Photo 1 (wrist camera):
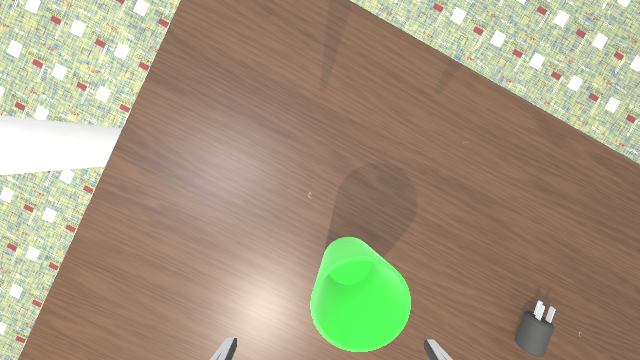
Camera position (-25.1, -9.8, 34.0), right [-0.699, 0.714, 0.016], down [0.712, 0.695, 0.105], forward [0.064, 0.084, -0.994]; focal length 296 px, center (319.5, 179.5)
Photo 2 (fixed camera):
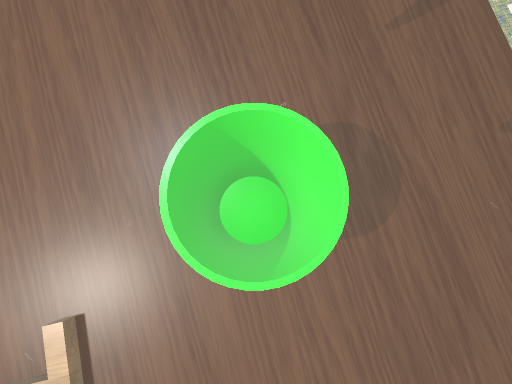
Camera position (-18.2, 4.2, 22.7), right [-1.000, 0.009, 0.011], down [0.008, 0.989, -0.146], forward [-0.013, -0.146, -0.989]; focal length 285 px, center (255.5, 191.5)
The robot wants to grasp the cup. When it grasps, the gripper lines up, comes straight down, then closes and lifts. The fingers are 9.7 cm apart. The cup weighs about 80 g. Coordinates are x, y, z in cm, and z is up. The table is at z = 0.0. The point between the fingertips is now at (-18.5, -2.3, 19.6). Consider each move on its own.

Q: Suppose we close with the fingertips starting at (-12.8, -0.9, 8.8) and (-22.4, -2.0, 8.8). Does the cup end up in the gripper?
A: No

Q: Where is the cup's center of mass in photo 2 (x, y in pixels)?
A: (253, 204)

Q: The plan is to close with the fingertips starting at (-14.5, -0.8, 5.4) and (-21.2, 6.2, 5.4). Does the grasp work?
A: Yes.

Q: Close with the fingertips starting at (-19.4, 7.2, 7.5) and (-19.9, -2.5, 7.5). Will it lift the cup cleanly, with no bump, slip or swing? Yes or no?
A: Yes

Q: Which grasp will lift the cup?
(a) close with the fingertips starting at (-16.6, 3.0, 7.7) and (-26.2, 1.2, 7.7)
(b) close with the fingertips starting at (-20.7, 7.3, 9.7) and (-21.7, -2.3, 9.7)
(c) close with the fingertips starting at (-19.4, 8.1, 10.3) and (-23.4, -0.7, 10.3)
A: (a)

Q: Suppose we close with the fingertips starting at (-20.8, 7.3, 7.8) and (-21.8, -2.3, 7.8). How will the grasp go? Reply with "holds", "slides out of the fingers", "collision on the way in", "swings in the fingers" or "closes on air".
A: slides out of the fingers

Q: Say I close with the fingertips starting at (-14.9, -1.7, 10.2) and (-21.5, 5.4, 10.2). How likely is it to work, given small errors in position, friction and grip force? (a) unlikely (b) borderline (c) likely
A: a

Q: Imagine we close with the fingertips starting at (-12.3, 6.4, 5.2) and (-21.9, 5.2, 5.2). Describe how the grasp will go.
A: A finger catches its edge, and pushes it aside.
